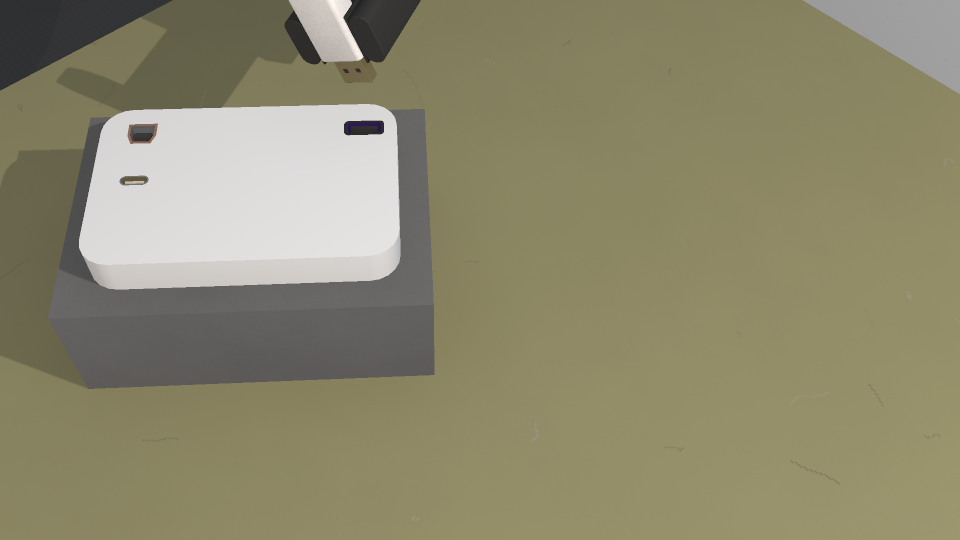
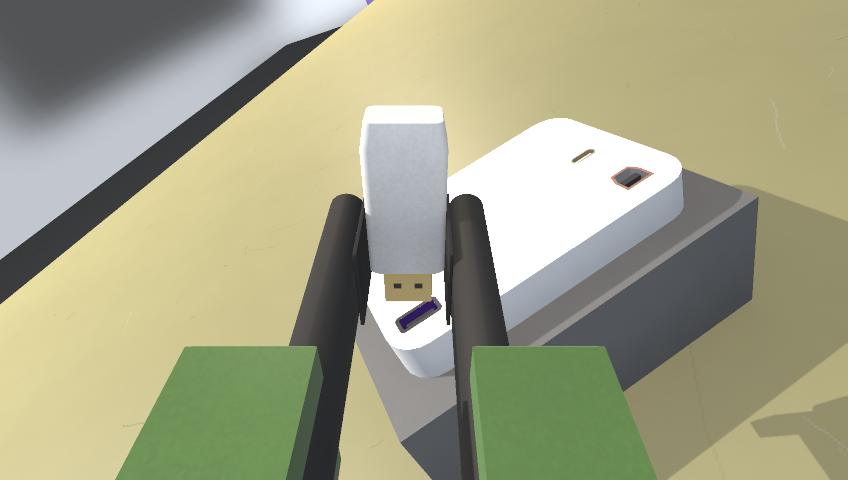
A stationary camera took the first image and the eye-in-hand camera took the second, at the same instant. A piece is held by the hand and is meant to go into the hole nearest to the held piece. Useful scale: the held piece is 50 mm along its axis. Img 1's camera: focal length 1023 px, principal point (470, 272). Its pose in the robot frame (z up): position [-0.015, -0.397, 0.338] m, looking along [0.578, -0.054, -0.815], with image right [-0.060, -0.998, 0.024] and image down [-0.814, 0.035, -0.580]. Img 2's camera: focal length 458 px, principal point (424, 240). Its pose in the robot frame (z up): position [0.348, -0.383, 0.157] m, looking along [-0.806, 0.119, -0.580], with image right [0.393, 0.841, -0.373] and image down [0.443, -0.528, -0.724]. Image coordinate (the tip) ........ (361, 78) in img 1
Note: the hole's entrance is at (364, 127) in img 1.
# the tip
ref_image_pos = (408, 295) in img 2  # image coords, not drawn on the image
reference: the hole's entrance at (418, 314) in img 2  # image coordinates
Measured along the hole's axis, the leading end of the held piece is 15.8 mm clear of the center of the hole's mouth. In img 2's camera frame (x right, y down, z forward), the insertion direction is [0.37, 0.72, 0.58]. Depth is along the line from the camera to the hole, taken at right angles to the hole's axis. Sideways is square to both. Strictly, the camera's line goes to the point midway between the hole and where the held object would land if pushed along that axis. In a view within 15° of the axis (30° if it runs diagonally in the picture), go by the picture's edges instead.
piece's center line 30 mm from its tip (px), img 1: (325, 10)
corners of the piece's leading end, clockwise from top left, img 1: (350, 75), (377, 74), (372, 82), (345, 83)
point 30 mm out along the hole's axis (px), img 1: (358, 67)
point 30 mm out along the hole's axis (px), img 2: (374, 241)
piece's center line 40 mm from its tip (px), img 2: (404, 158)
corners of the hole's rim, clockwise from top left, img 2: (398, 320), (432, 298), (438, 307), (403, 330)
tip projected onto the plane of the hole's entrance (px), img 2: (430, 332)
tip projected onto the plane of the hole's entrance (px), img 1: (363, 110)
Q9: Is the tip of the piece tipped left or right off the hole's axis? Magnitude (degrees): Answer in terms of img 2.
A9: left, 21°
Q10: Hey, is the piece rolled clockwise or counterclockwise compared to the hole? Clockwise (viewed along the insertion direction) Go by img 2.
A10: clockwise
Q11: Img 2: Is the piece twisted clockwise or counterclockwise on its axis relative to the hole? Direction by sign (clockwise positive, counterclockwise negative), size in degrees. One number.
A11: 25
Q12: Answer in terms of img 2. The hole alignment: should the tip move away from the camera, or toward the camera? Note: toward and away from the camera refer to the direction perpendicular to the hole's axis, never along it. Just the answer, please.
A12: away
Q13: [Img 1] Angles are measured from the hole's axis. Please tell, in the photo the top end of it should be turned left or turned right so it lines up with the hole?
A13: right
